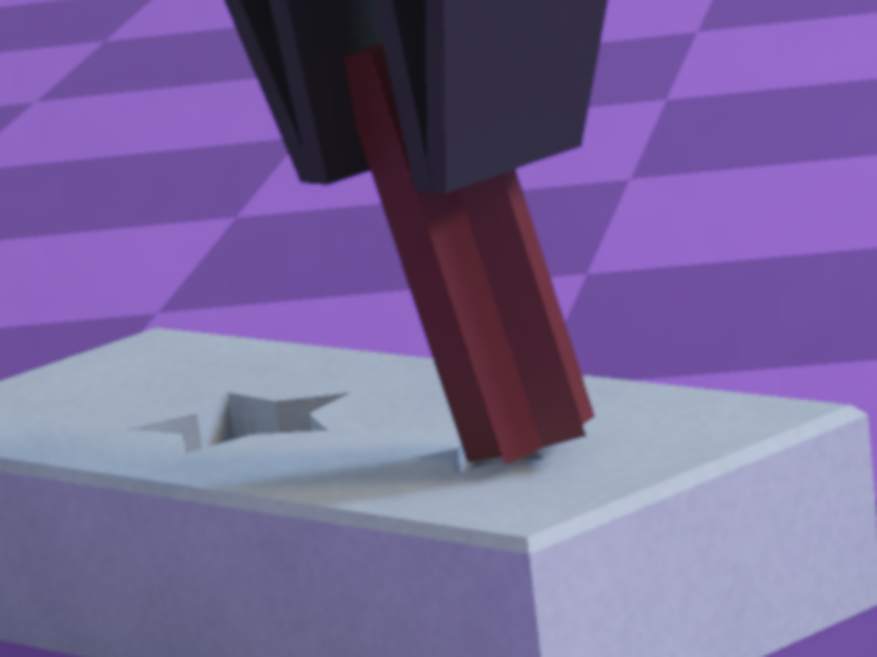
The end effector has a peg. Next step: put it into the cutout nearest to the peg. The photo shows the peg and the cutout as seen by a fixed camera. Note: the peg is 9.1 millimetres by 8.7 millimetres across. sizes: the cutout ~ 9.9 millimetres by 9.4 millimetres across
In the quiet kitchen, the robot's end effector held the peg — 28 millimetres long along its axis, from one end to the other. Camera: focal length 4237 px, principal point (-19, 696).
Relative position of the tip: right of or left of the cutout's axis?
Right

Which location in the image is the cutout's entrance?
(488, 451)

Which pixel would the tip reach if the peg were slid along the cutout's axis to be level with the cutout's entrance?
(537, 459)

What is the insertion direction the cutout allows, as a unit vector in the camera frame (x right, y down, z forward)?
[0.15, 0.94, 0.30]

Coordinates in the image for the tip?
(535, 442)

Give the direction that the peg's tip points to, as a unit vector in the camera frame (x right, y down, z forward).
[0.33, 0.92, 0.21]

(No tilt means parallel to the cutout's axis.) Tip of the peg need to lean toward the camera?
No

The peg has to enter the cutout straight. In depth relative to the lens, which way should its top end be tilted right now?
Toward the lens

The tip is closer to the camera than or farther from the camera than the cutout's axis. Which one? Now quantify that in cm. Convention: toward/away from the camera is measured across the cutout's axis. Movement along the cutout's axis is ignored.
0.33 cm closer

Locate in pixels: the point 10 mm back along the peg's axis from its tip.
(489, 301)

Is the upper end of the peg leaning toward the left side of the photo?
Yes

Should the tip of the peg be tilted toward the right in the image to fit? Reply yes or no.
no
